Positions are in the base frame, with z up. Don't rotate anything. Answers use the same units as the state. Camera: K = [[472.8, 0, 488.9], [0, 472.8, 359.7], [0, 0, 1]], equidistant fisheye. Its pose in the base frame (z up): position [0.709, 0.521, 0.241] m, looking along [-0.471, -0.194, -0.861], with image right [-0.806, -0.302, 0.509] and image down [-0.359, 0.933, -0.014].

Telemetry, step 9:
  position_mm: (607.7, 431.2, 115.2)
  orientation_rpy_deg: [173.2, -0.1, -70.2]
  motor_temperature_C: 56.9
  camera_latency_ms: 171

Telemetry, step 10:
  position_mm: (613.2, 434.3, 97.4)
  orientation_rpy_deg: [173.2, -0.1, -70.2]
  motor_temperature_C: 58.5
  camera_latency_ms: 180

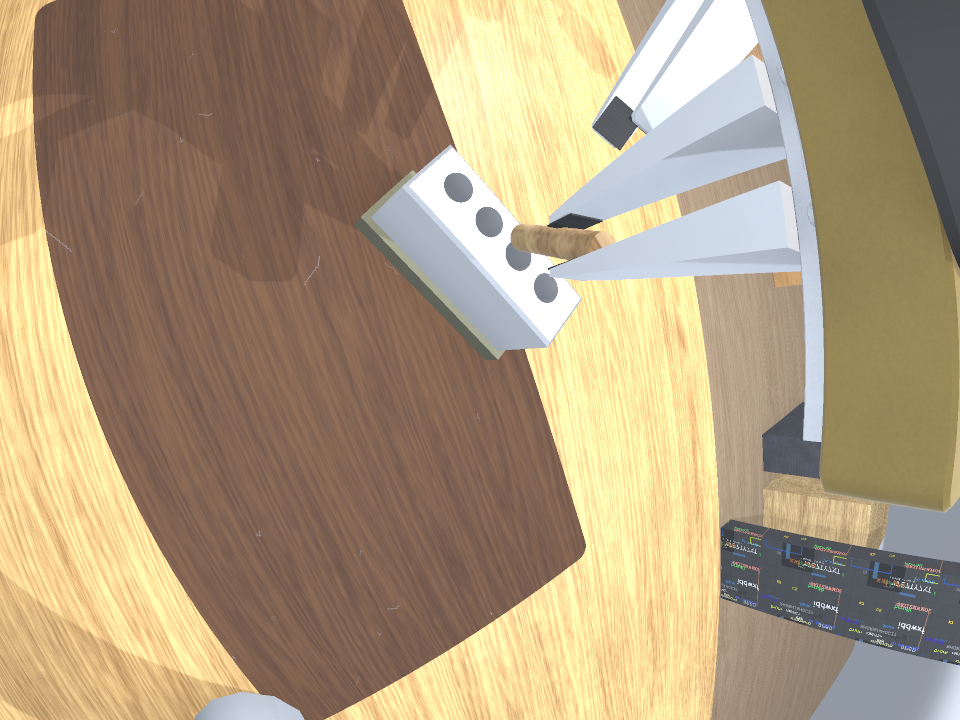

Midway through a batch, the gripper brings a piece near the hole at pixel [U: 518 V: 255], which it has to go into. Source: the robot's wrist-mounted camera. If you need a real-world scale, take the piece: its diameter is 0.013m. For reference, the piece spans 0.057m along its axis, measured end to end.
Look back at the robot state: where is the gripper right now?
(613.2, 434.3, 97.4)
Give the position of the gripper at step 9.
(607.7, 431.2, 115.2)
